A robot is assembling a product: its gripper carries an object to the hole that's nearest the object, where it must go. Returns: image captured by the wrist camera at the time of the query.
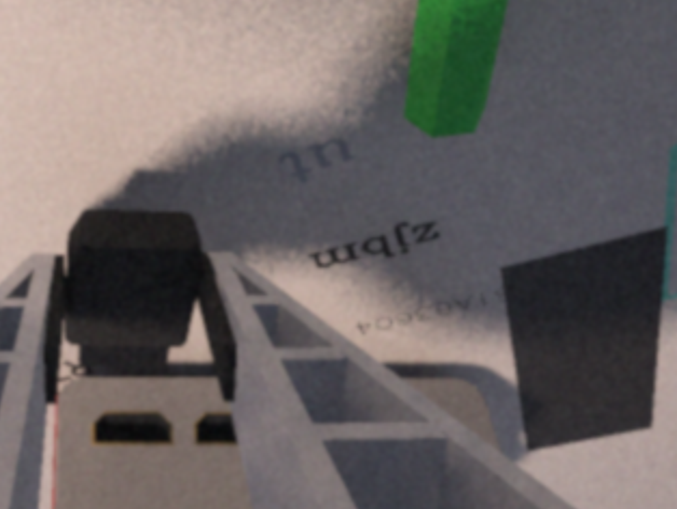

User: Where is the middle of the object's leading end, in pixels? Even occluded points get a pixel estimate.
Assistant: (121, 352)
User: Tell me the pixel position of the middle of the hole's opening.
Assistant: (132, 427)
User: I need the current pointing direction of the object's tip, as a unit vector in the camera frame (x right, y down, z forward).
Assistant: [-0.07, 0.64, 0.77]
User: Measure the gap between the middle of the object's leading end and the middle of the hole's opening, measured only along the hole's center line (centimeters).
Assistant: 3.48 cm
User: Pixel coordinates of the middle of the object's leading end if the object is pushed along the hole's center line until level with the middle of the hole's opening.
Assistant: (117, 433)
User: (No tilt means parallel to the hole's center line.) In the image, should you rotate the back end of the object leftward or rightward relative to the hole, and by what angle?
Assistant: Leftward, 2°
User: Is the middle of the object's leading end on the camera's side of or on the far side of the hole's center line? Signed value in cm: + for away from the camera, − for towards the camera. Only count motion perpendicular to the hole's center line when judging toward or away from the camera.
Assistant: -0.19
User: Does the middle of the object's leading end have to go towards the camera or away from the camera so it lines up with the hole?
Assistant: away
